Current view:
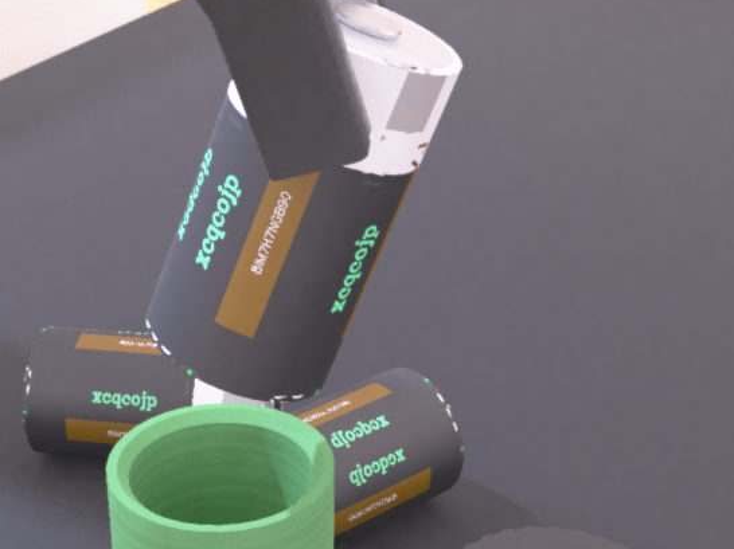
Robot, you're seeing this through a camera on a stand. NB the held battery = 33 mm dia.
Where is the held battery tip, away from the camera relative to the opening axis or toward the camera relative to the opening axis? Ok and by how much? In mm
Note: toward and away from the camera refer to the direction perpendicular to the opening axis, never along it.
Toward, 1 mm
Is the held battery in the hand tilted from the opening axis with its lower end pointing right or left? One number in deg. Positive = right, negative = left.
-21
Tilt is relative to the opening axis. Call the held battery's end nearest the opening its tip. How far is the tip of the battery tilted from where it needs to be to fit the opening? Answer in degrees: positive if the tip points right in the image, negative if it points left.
-21°
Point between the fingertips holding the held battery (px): [335, 96]
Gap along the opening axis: 24 mm
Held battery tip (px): [235, 348]
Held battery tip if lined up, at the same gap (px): [216, 347]
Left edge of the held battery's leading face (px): [144, 321]
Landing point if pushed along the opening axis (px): [239, 464]
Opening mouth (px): [220, 463]
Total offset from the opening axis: 3 mm
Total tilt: 21°
